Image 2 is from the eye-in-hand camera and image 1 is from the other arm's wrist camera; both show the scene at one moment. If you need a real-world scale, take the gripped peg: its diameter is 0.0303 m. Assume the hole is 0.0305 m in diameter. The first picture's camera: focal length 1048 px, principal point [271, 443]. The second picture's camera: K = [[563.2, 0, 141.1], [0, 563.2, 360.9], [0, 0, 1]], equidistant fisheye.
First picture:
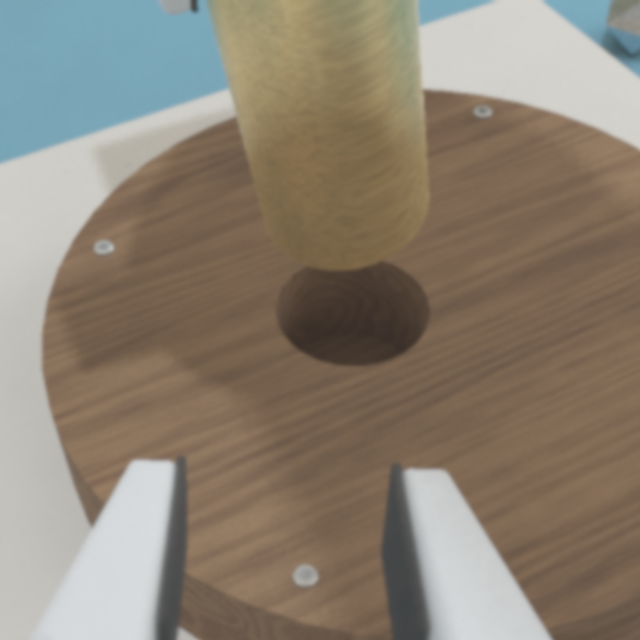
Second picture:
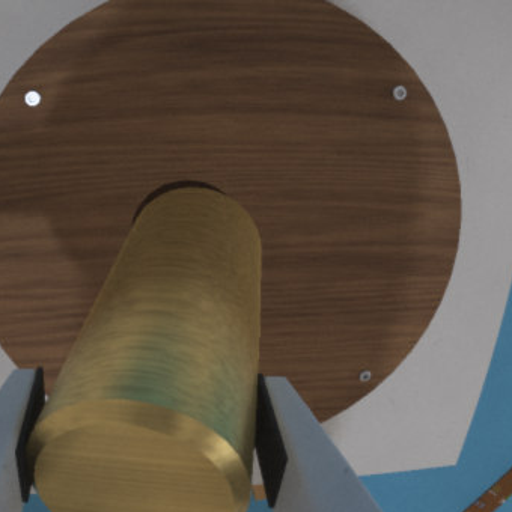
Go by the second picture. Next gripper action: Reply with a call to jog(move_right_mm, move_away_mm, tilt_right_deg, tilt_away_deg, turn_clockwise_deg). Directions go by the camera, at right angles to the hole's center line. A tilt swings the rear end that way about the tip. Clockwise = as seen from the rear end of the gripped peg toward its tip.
jog(-1.6, 4.5, 12, -2, 0)
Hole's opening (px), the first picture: [352, 308]
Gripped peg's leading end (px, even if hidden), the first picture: [346, 211]
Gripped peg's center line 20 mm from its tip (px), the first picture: [333, 132]
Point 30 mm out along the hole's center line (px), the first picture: [357, 187]
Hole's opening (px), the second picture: [187, 234]
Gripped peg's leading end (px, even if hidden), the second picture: [196, 245]
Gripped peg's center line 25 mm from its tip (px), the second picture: [182, 299]
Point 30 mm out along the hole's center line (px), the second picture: [196, 280]
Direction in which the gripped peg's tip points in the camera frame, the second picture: [0.19, -0.60, 0.78]
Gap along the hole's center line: 21.0 mm
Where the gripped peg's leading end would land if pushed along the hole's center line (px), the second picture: [189, 217]
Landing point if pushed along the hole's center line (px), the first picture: [343, 292]

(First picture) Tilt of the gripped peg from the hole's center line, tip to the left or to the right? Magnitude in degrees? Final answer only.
7.3° right

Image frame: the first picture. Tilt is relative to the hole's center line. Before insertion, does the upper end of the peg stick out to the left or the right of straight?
left
